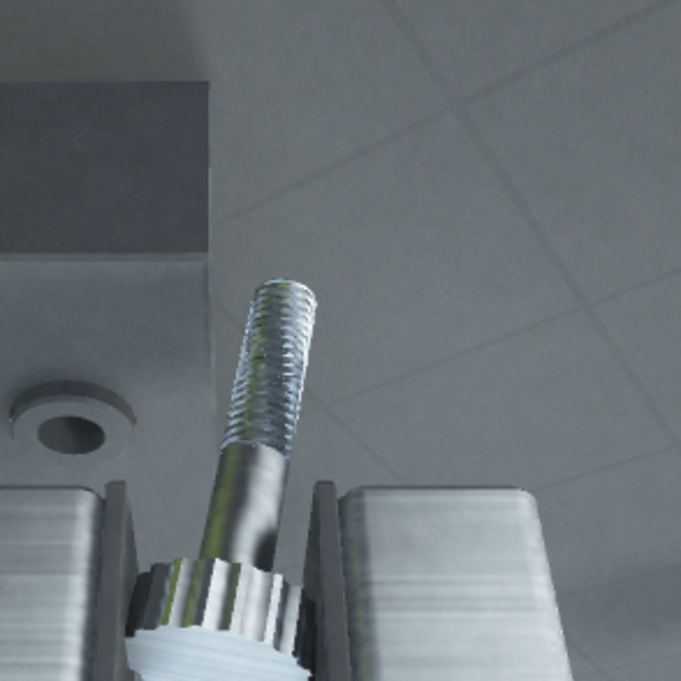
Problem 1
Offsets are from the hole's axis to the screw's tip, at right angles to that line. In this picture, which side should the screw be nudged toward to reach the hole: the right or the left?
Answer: It should be nudged toward the left.
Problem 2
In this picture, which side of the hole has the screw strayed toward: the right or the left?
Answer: It has strayed toward the right.
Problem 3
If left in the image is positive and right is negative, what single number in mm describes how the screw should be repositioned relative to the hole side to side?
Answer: +17.5 mm
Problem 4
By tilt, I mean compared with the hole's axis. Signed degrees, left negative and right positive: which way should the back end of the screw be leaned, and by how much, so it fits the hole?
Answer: +10°
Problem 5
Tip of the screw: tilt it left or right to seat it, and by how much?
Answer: Left by 10°
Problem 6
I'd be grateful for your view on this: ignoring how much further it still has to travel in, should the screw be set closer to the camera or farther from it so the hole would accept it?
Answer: farther
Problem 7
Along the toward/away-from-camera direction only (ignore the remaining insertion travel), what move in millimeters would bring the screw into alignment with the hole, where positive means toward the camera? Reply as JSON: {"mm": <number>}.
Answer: {"mm": -20.8}
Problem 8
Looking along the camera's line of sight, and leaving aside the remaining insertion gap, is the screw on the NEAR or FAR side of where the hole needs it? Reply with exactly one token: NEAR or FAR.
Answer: NEAR
